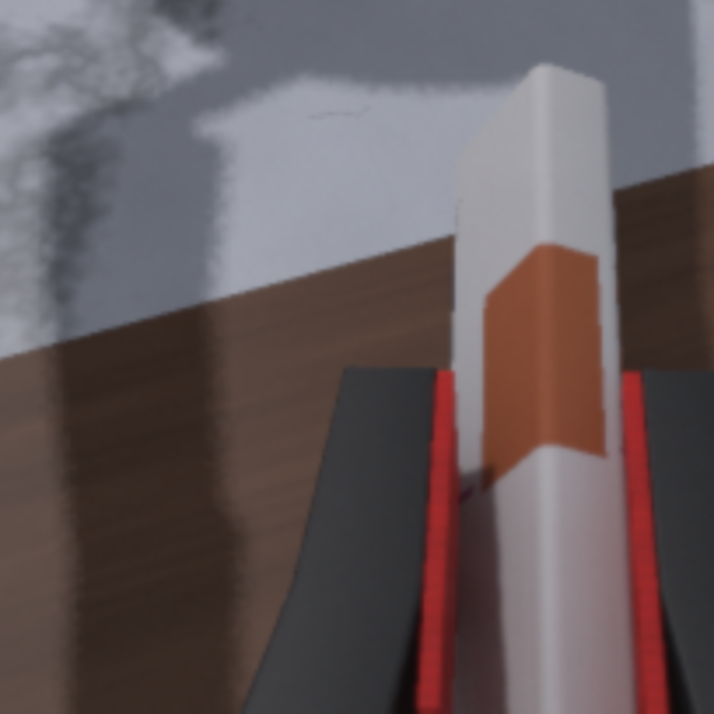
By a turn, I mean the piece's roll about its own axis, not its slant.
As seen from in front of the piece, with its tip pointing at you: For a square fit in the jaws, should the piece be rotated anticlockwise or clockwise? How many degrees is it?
clockwise, 28.1°

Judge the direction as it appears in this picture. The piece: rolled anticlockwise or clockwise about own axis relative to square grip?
clockwise

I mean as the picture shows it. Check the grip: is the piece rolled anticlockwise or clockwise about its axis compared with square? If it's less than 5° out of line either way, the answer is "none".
clockwise

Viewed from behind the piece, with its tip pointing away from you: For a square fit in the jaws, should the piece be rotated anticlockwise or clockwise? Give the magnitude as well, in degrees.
anticlockwise, 28.1°
